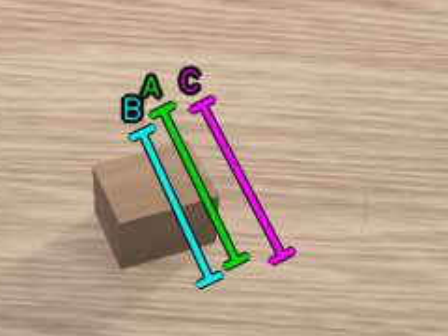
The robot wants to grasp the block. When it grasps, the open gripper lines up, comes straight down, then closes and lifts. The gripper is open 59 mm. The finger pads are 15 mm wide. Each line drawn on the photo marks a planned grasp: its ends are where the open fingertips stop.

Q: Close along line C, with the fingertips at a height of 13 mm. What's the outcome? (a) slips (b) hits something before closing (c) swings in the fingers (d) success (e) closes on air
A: e
